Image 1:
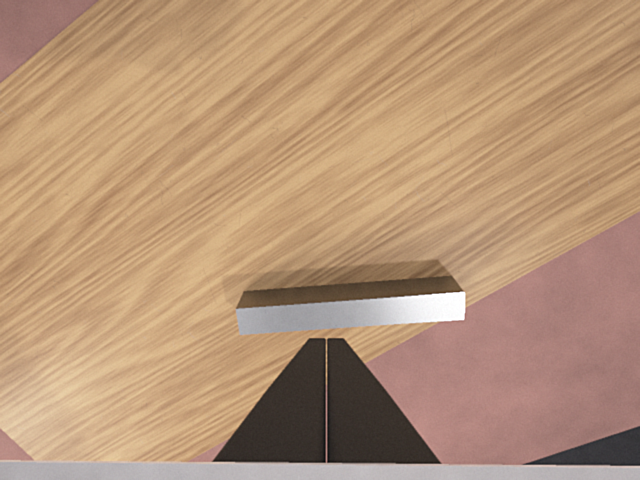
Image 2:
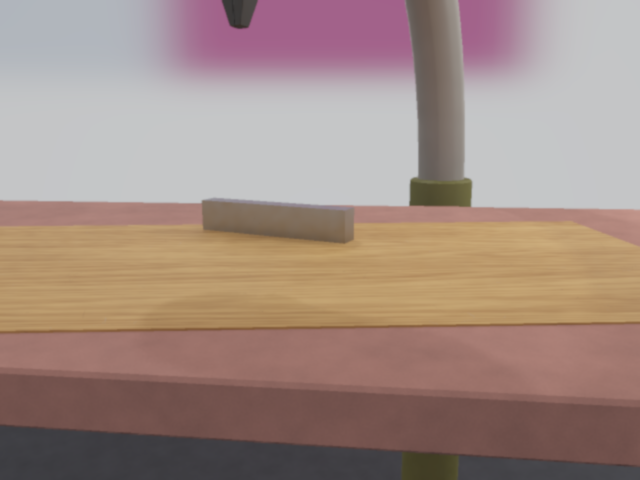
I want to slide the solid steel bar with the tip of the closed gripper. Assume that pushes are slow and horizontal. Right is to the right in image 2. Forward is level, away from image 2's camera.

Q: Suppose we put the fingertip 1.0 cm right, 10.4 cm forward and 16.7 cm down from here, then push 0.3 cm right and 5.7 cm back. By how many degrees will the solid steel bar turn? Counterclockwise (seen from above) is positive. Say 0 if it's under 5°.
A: 14
